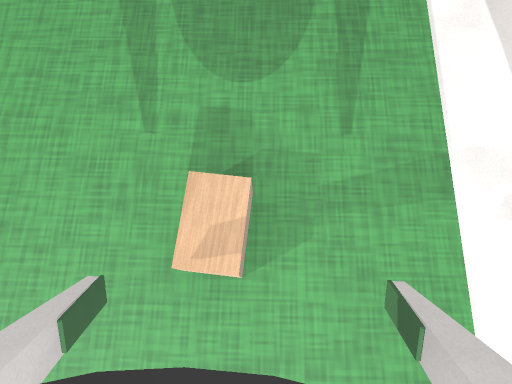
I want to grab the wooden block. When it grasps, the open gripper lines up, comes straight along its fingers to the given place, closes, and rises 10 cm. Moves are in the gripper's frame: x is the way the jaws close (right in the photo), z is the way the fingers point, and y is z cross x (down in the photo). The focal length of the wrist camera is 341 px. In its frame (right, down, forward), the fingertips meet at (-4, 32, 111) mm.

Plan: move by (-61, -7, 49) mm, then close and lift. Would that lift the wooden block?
No

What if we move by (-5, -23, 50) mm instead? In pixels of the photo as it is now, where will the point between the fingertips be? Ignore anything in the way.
(240, 186)

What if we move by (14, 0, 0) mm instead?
(286, 291)
